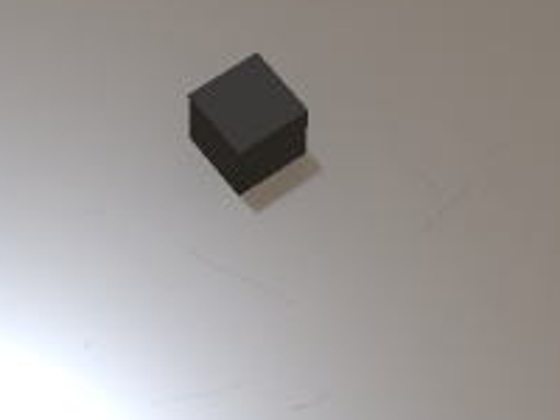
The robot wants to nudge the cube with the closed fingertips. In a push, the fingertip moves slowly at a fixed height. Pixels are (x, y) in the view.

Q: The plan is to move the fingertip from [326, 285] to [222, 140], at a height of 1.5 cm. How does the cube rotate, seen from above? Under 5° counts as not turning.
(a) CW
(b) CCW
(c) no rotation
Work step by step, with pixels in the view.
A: In the view, it goes mostly up.
The center of mass is at [247, 124]. Projected to the push's height, it's at [248, 114].
The push's line passes left of the center of mass.
Pushing up, left of the center of mass, turns it clockwise.
Answer: a
